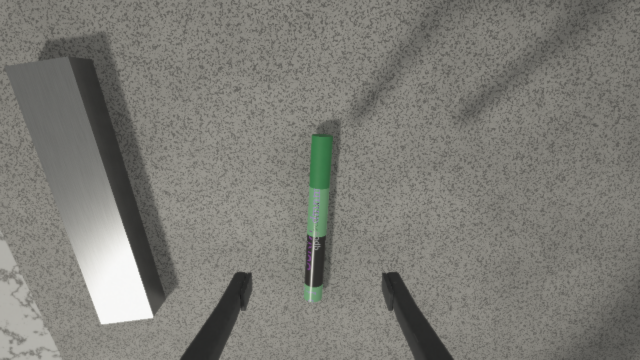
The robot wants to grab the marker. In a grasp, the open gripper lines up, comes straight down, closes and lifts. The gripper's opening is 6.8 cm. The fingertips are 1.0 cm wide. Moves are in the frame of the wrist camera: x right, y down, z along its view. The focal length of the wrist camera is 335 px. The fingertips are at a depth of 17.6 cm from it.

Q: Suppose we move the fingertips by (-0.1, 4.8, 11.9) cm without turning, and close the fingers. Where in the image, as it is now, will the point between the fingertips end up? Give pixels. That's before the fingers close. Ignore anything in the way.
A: (317, 294)

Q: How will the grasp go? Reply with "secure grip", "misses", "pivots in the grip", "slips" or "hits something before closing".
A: secure grip

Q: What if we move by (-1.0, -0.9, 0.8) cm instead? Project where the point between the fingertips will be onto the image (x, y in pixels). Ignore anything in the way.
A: (299, 260)

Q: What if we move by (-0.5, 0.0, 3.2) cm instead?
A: (309, 264)

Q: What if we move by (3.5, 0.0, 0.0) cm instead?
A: (383, 280)

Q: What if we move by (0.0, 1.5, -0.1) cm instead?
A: (317, 308)

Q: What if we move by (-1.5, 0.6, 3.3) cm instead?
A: (293, 274)

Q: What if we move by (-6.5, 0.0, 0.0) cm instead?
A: (193, 280)

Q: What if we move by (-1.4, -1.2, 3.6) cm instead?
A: (295, 243)

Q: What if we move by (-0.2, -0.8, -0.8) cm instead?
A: (313, 268)
